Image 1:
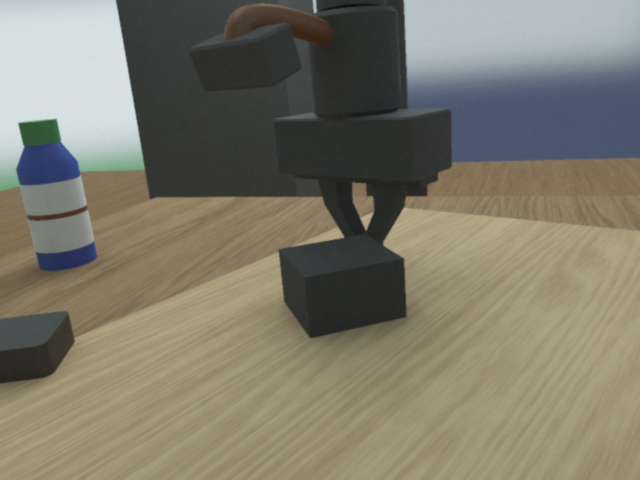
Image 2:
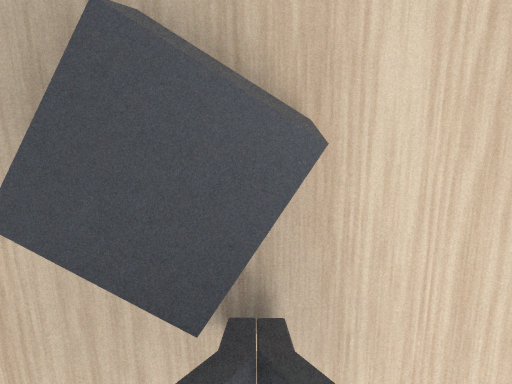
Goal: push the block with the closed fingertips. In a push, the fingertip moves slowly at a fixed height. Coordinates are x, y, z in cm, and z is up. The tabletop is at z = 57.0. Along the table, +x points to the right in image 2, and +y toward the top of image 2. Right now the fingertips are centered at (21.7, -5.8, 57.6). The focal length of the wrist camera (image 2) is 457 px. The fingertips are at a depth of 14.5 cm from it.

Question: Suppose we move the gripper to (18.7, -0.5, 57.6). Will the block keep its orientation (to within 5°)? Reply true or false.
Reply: false

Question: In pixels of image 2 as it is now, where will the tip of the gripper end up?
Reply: (152, 175)

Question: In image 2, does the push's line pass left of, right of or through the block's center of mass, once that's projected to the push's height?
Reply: Left of it

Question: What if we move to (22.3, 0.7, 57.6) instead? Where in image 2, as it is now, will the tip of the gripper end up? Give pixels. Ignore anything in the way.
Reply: (278, 130)
